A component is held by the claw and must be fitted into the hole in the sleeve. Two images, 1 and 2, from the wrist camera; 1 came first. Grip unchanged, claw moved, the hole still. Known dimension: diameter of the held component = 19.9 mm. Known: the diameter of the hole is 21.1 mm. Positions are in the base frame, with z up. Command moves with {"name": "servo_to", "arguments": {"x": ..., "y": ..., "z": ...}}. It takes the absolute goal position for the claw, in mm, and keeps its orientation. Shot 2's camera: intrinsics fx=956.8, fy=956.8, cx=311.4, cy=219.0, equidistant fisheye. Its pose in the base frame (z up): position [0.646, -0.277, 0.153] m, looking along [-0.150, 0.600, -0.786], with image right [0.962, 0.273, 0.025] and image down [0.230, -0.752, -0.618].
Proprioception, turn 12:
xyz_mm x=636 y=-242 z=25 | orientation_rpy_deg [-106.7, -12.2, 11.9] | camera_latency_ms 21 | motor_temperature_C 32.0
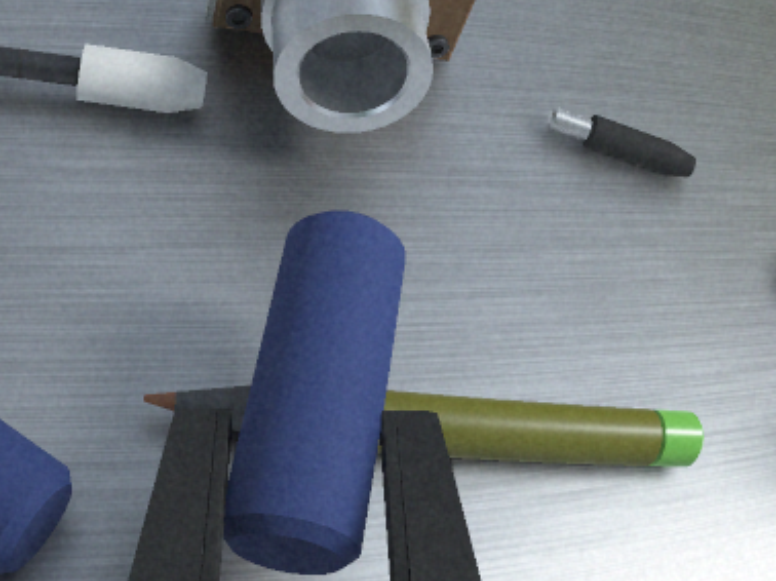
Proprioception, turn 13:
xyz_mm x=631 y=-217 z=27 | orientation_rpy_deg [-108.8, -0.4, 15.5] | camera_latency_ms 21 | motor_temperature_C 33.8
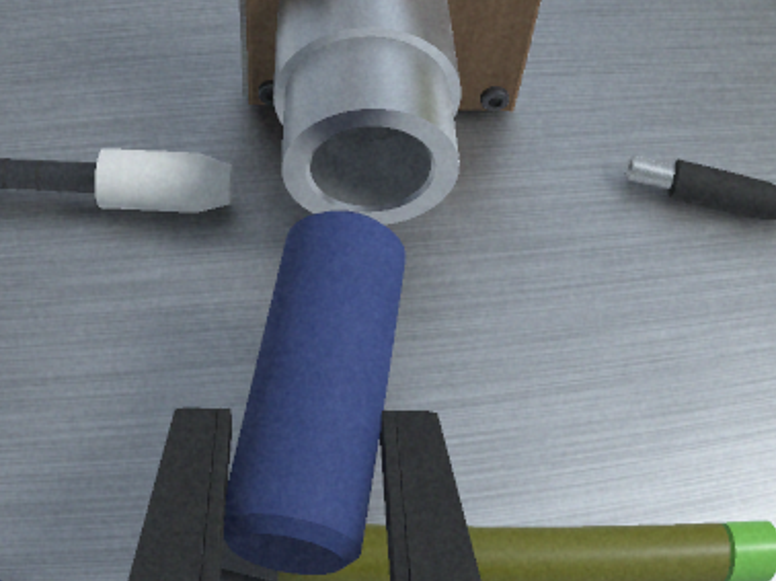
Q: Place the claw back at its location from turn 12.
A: {"name": "servo_to", "arguments": {"x": 636, "y": -242, "z": 25}}
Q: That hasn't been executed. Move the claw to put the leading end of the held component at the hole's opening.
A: {"name": "servo_to", "arguments": {"x": 631, "y": -202, "z": 29}}
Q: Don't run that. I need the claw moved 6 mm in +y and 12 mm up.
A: {"name": "servo_to", "arguments": {"x": 631, "y": -211, "z": 39}}
